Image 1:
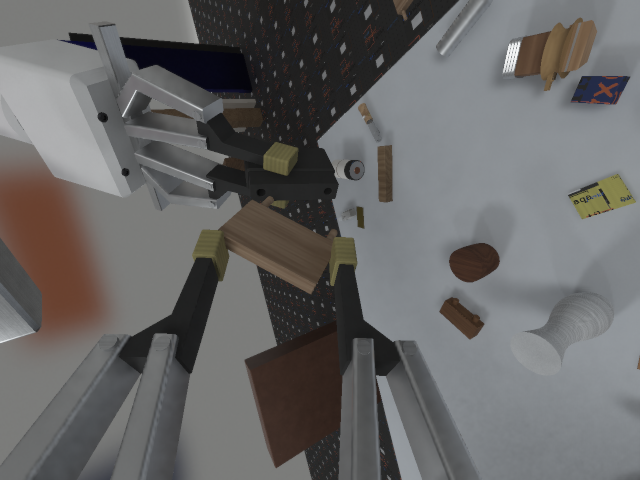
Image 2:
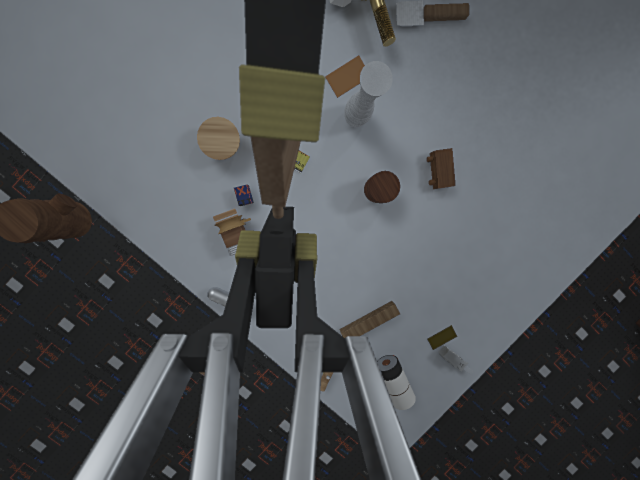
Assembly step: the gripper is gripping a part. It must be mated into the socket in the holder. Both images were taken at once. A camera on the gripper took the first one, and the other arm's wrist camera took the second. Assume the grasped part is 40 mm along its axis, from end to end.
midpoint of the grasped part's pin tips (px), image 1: (302, 214)
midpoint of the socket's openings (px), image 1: (295, 192)
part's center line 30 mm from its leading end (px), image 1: (274, 249)
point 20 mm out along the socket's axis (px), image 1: (302, 215)
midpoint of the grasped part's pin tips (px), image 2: (287, 180)
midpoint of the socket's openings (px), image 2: (280, 218)
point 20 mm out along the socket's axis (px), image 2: (281, 172)
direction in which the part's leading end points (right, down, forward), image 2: [-0.07, 0.55, 0.83]
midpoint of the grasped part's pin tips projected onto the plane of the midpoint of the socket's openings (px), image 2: (286, 218)
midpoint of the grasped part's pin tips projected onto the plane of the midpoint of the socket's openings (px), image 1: (296, 195)
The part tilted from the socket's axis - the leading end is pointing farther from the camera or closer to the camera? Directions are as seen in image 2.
farther
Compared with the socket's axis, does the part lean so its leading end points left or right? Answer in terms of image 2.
right
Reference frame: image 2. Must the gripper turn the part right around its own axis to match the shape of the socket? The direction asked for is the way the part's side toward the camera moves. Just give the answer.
yes
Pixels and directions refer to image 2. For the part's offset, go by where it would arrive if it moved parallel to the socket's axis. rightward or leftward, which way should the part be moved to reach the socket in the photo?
leftward
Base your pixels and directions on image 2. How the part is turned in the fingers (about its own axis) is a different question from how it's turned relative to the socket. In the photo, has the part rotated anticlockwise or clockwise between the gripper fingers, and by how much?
It has rotated 11° clockwise between the fingers.
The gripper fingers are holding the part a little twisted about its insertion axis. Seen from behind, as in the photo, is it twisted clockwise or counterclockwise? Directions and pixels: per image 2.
Clockwise
